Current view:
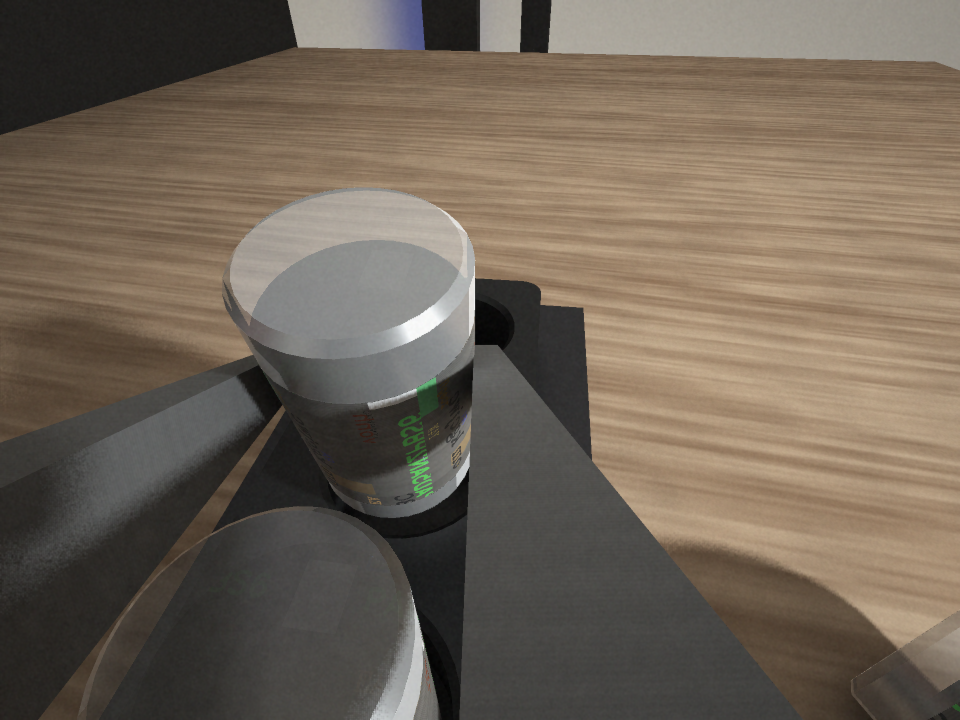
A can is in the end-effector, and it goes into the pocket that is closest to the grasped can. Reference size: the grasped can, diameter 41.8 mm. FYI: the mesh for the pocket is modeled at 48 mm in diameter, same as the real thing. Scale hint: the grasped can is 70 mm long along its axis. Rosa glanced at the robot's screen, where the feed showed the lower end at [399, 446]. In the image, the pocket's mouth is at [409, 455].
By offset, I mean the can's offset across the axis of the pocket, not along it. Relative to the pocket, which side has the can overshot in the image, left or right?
Left
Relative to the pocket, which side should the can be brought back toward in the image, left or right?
Right
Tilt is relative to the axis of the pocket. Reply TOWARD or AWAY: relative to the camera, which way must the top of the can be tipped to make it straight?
AWAY
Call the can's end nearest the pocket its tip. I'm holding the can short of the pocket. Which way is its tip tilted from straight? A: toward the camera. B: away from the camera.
B
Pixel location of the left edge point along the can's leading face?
[332, 462]
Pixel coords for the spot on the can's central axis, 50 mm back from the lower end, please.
[370, 331]
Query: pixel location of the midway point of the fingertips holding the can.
[386, 362]
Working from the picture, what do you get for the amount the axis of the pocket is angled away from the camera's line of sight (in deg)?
39°
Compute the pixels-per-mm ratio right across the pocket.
3.5
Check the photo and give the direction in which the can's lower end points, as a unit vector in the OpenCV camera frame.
[-0.01, 0.61, 0.79]
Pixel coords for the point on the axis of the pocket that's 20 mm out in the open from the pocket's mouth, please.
[401, 408]
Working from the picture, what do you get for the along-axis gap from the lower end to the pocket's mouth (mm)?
5.8 mm
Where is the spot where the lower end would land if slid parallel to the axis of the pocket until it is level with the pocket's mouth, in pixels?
[402, 459]
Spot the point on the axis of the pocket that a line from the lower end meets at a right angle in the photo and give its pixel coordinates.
[407, 443]
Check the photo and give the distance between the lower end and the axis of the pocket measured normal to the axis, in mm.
2.4 mm
